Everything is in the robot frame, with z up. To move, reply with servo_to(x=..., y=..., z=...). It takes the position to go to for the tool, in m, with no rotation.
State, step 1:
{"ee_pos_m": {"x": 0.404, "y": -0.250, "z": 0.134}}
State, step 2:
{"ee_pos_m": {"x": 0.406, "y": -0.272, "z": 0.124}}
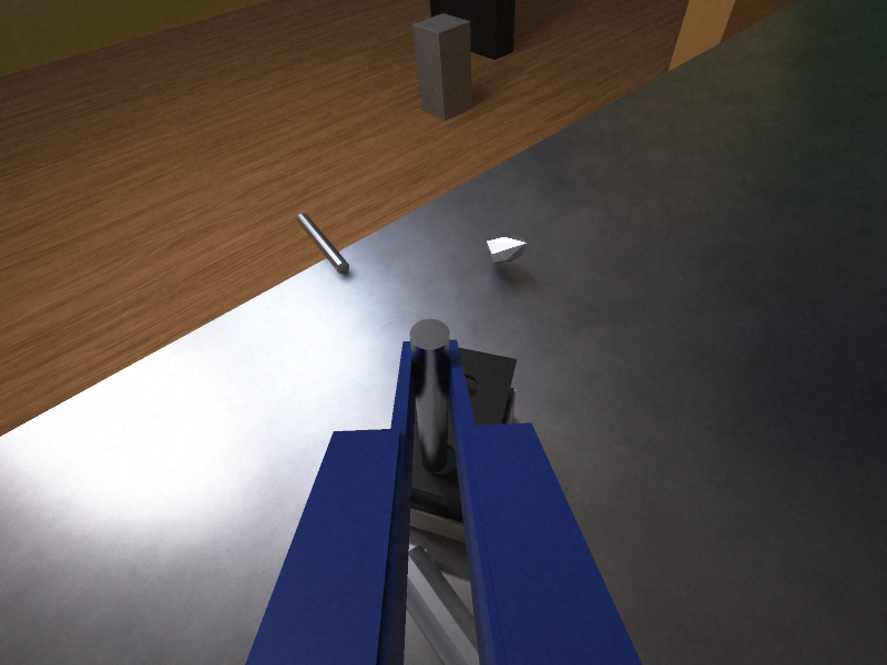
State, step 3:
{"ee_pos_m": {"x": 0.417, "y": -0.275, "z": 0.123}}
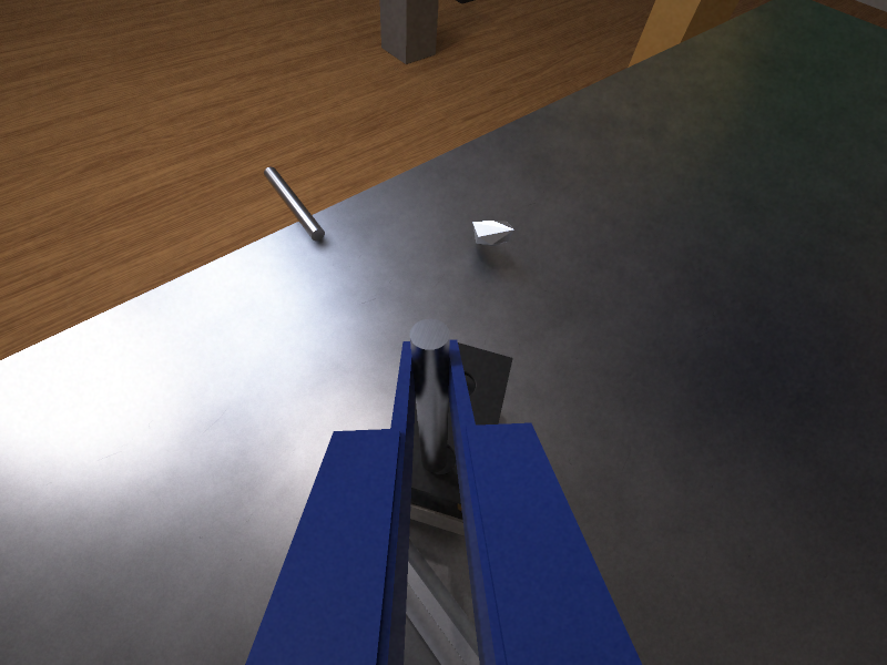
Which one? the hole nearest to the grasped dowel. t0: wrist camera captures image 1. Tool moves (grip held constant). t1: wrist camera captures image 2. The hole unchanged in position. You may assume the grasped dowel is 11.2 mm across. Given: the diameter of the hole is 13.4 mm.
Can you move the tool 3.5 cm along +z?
servo_to(x=0.417, y=-0.275, z=0.158)
